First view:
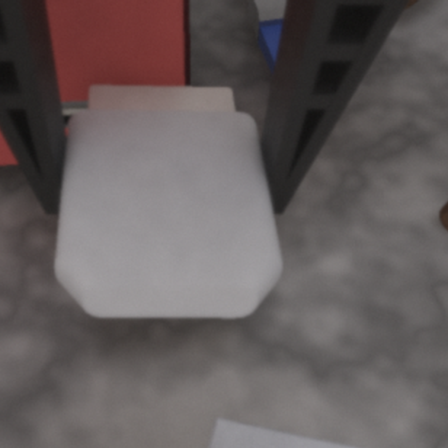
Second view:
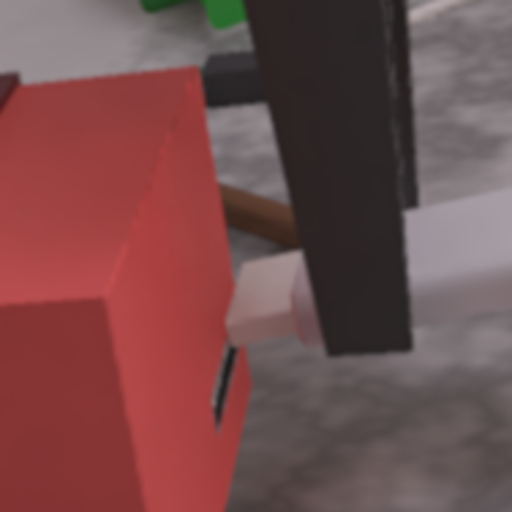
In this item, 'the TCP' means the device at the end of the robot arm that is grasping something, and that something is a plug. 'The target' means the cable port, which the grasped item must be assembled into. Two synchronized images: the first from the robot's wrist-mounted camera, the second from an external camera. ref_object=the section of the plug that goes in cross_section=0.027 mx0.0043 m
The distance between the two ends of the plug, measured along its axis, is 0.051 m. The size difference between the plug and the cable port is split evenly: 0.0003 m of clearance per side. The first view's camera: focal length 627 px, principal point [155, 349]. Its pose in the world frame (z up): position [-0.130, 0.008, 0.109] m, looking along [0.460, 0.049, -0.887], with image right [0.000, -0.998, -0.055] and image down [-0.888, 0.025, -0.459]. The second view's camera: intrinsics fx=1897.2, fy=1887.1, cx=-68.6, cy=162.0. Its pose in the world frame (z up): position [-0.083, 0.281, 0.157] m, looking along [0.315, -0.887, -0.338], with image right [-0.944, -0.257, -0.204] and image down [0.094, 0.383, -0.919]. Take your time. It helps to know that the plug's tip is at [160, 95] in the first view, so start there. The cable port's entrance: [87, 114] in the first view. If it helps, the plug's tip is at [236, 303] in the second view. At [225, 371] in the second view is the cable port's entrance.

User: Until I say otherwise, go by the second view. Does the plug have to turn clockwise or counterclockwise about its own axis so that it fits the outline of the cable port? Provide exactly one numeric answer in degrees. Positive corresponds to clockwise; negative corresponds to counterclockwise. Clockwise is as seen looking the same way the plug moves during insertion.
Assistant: -5

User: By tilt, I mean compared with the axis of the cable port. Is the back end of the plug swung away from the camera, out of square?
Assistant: No

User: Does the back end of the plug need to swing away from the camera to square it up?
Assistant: Yes

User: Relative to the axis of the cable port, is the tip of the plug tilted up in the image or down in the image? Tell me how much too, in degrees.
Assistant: 8° down

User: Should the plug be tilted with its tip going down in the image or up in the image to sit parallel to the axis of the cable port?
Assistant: Up

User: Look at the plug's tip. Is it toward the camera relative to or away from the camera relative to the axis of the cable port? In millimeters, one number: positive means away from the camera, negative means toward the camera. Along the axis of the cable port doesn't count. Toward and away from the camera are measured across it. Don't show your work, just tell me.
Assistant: 11.2

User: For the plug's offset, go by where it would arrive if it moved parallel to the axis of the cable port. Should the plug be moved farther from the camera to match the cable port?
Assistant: No

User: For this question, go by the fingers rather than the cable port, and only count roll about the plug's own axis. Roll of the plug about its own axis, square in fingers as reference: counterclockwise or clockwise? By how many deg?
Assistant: 2° clockwise

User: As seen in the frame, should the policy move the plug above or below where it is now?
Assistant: Below

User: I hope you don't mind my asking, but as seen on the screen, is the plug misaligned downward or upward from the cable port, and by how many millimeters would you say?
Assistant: Upward, 10.4 mm
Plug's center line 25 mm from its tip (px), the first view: [164, 182]
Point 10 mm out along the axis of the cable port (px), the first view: [85, 151]
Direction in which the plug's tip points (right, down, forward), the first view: [-0.02, -0.82, 0.58]
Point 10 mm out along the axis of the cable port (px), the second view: [291, 367]
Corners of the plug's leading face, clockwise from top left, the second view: [242, 262], [249, 286], [231, 349], [223, 323]
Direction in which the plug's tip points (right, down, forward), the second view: [-0.92, 0.23, 0.33]
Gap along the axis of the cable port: 0.6 mm
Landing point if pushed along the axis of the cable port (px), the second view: [232, 304]
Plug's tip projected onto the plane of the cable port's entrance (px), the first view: [160, 93]

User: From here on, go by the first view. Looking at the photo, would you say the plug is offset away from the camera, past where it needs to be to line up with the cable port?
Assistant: No

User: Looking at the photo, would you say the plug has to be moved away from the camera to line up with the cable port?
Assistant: Yes
